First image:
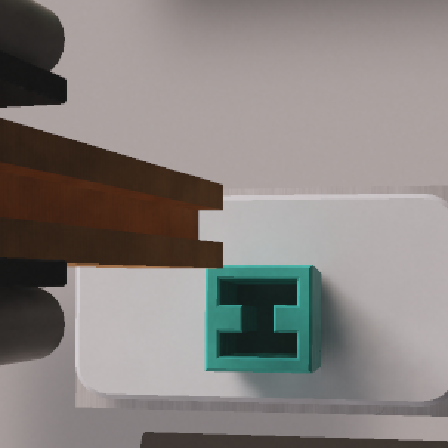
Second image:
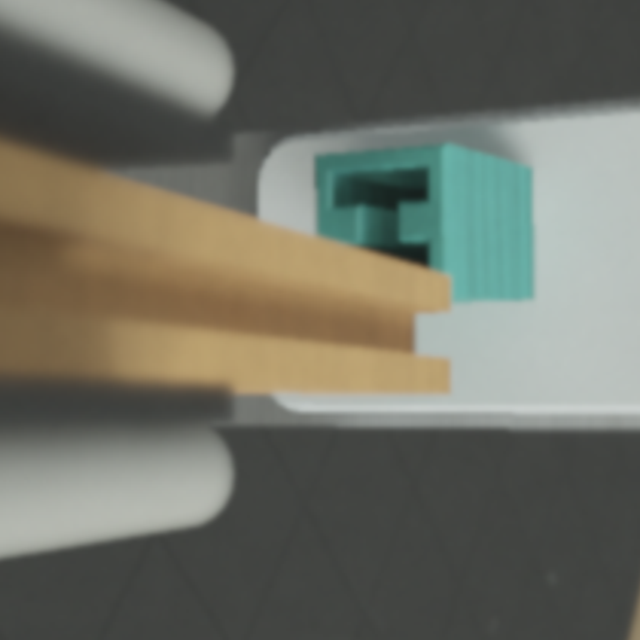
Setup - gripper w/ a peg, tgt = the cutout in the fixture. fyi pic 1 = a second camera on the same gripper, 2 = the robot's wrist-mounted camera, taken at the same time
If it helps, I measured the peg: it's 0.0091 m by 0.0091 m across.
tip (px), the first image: [185, 227]
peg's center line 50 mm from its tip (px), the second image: [79, 290]
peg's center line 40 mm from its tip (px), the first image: [27, 204]
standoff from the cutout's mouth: 1.13 cm
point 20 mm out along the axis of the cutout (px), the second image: [261, 205]
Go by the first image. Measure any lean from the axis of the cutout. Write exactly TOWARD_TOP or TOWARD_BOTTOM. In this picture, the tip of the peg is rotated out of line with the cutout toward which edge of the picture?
TOWARD_TOP
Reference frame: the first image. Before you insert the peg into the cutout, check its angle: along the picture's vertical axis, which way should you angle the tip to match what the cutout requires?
Down
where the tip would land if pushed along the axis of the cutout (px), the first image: [200, 235]
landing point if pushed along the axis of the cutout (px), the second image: [454, 336]
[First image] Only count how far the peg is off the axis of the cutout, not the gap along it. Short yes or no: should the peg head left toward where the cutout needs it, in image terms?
No
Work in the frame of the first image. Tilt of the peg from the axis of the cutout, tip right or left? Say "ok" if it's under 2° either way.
right
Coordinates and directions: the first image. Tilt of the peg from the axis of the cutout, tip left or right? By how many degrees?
right, 8°
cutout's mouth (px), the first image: [257, 318]
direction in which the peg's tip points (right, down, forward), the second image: [0.32, 0.00, 0.95]
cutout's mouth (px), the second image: [378, 223]
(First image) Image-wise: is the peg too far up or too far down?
Too far up
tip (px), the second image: [397, 336]
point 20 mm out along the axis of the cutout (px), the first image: [237, 317]
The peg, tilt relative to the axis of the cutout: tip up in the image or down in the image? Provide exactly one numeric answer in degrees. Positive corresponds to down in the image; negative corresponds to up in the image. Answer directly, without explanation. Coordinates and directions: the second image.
+3
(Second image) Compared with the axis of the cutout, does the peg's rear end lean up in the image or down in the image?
up
